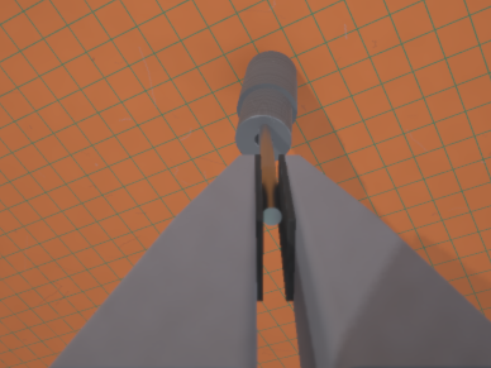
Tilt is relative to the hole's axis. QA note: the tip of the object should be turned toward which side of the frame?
Right
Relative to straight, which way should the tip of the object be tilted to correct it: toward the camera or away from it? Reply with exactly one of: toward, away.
toward
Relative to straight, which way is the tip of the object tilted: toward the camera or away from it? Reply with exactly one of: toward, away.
away
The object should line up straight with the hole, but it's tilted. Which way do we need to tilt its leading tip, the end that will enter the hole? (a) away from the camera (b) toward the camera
b
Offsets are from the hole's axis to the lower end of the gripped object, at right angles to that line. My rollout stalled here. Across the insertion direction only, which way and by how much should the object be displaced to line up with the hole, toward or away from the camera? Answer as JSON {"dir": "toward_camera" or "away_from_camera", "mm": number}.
{"dir": "away_from_camera", "mm": 5.6}
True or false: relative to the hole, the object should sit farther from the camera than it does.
True
